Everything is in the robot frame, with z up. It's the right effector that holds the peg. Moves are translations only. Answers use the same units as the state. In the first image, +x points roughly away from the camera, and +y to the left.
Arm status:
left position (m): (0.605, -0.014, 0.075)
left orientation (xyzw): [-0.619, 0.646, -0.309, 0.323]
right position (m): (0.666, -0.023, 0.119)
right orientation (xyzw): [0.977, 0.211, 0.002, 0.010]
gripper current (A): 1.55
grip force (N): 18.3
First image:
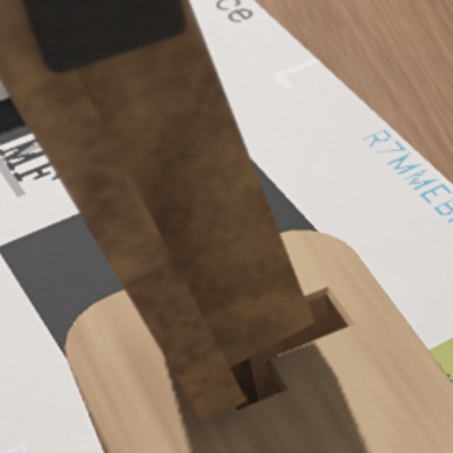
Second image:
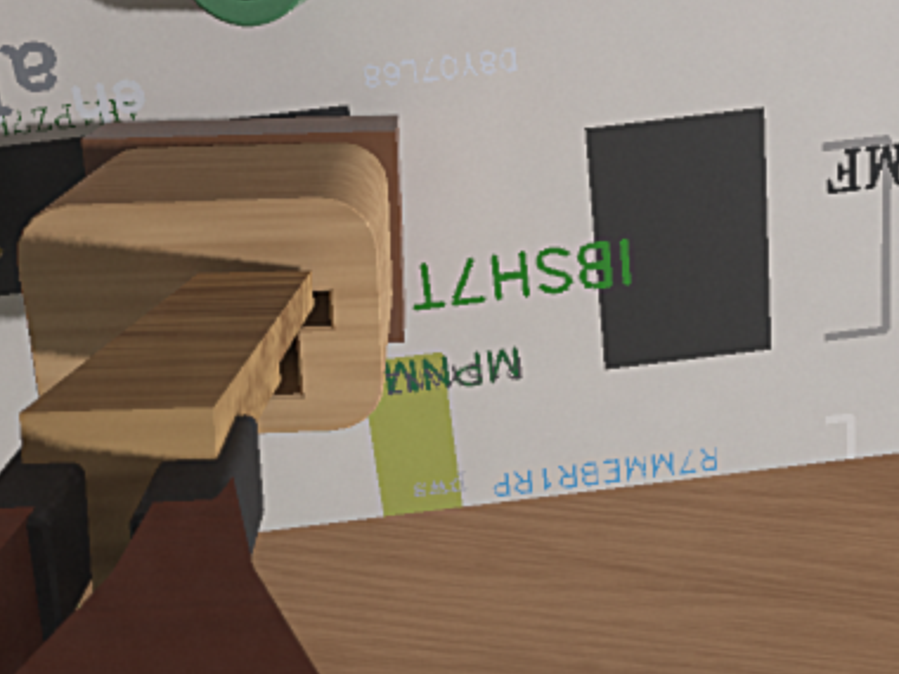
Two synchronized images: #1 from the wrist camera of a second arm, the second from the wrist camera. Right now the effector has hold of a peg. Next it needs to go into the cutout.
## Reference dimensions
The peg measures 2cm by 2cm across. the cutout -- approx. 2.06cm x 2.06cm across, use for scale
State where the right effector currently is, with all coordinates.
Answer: (0.666, -0.023, 0.119)
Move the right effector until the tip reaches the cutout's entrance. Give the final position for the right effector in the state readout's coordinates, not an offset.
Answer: (0.670, -0.027, 0.115)
